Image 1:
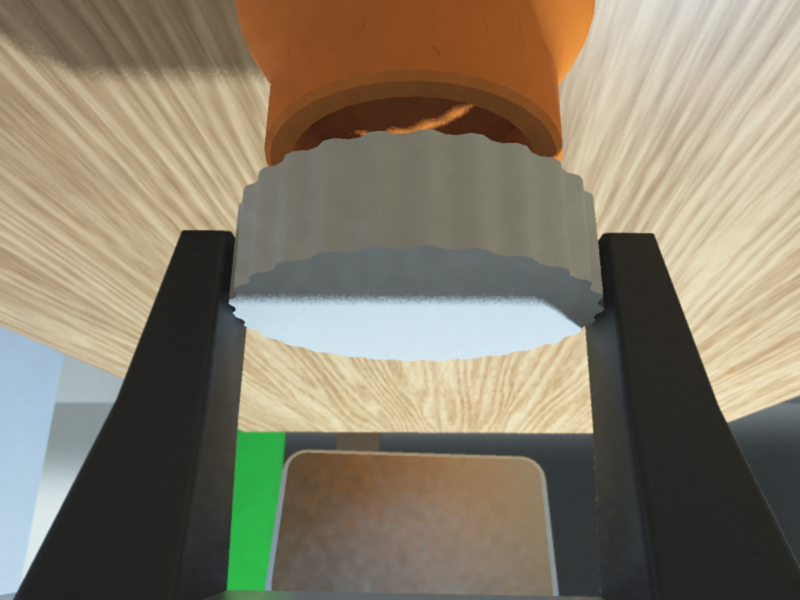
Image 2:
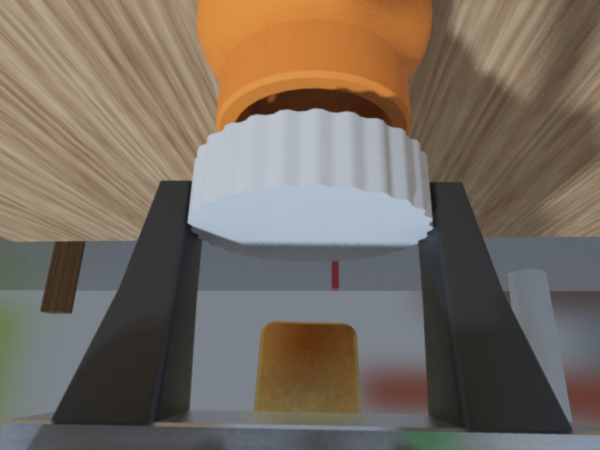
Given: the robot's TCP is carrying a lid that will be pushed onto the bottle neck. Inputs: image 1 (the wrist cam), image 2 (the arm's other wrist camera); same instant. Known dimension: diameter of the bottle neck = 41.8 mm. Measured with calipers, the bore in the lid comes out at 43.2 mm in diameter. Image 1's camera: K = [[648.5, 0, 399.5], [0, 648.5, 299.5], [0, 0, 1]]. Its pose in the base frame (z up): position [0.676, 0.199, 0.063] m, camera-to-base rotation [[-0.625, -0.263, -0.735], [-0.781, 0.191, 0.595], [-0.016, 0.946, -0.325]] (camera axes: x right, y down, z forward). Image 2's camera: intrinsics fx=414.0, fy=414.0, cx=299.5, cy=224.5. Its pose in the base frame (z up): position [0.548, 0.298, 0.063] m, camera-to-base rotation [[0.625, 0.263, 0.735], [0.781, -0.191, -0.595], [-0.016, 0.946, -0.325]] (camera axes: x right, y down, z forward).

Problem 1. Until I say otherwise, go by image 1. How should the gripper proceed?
It's lined up and straight, so guide it straight on.
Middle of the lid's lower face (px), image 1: [415, 228]
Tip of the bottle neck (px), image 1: [412, 171]
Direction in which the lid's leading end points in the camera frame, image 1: [0.01, -0.95, 0.32]
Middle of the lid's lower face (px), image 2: [310, 175]
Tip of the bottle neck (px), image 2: [312, 138]
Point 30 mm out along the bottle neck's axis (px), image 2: [311, 272]
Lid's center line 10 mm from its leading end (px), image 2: [309, 219]
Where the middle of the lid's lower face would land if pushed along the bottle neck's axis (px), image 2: [310, 138]
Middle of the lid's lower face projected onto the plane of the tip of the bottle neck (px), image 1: [416, 171]
